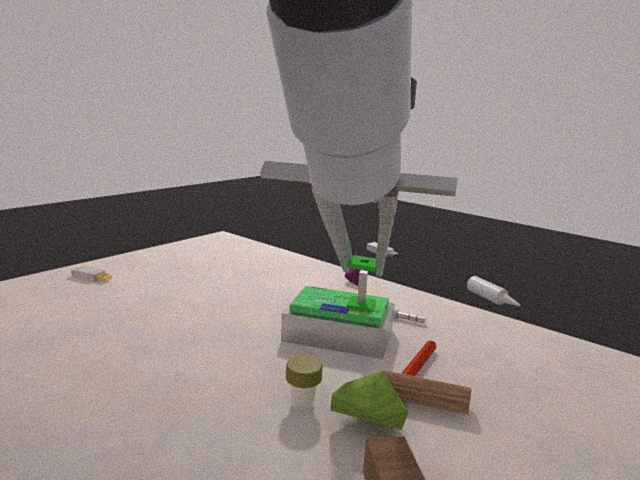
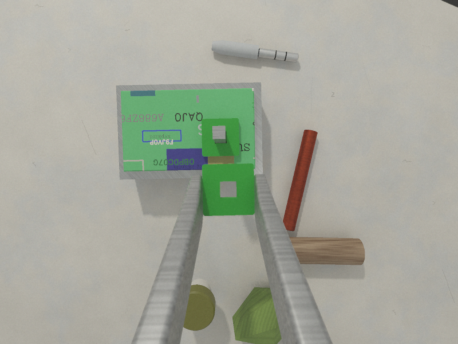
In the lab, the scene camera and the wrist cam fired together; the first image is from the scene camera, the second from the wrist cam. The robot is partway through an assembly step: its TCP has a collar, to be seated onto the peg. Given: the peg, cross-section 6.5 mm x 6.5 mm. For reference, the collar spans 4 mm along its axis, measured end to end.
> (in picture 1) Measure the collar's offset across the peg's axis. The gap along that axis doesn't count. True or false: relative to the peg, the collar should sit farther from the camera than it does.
True
